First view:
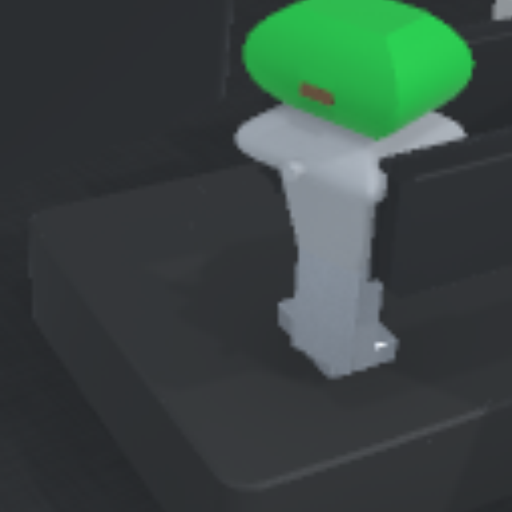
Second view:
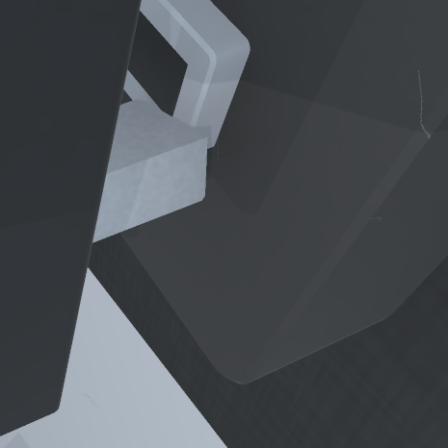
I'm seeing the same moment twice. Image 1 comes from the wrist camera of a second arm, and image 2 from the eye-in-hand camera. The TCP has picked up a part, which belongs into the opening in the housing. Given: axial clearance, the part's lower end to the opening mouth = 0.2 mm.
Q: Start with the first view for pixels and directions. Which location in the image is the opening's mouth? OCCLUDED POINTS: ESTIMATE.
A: [337, 319]
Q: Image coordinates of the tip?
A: [332, 351]
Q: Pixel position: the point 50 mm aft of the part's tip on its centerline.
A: [356, 83]
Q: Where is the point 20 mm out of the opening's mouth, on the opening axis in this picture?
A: [347, 222]
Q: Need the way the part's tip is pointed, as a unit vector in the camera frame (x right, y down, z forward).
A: [-0.02, 0.89, 0.45]
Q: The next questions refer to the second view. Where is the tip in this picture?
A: [173, 146]
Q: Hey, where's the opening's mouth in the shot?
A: [146, 56]
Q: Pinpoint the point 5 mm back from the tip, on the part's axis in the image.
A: [132, 161]
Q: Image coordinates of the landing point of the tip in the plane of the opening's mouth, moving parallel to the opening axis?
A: [174, 146]
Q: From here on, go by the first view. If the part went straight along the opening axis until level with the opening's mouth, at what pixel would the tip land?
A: [332, 352]
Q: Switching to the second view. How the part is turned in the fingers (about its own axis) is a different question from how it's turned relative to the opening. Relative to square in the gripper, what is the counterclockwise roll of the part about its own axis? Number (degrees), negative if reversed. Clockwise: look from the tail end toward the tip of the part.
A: 22
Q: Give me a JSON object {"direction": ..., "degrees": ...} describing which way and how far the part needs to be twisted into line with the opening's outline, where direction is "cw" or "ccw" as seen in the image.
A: {"direction": "cw", "degrees": 22}
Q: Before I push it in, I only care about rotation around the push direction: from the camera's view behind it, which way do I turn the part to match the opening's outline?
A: Clockwise
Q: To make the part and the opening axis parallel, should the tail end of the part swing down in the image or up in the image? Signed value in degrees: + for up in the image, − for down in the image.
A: 0
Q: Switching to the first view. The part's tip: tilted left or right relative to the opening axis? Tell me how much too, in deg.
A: 0°
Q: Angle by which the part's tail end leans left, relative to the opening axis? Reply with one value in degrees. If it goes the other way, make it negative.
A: 0
